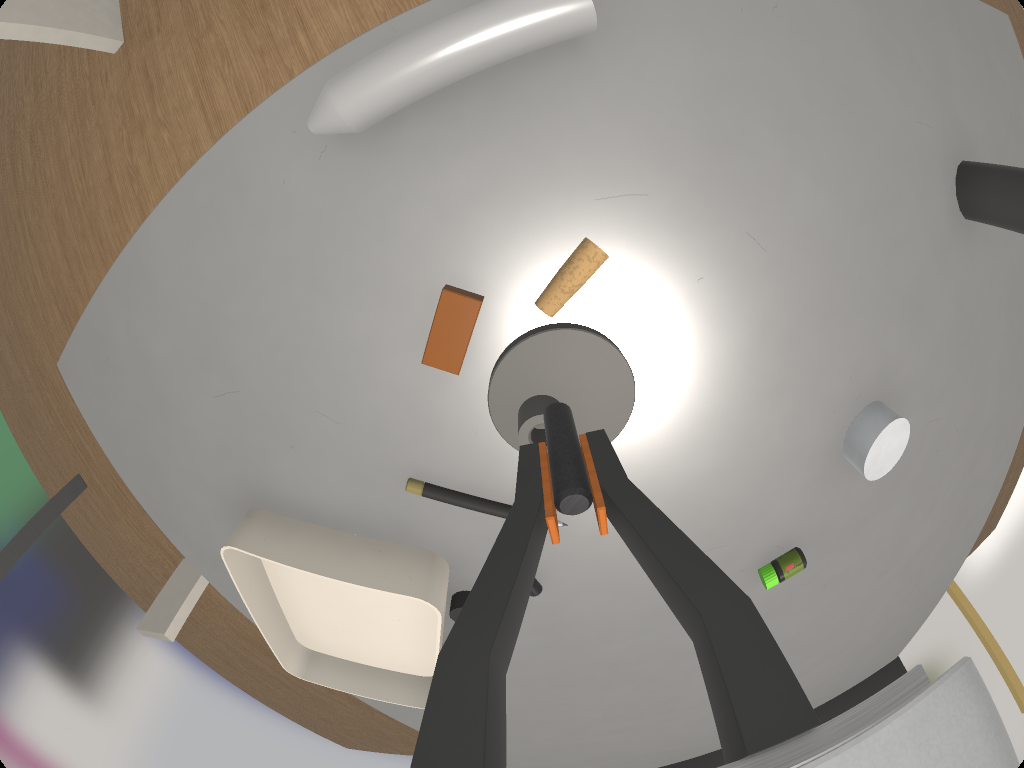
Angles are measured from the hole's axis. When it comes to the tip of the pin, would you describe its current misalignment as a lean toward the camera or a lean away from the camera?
Toward
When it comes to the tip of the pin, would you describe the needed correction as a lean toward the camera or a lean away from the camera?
Away
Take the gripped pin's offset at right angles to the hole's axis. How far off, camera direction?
20 mm too close to the camera.
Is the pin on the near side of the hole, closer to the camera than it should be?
Yes
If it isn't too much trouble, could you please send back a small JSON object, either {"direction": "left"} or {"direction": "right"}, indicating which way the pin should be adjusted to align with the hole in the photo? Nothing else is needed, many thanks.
{"direction": "left"}
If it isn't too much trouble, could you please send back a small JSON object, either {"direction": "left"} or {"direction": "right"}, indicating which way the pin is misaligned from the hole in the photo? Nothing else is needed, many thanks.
{"direction": "right"}
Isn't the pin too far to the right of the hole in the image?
Yes
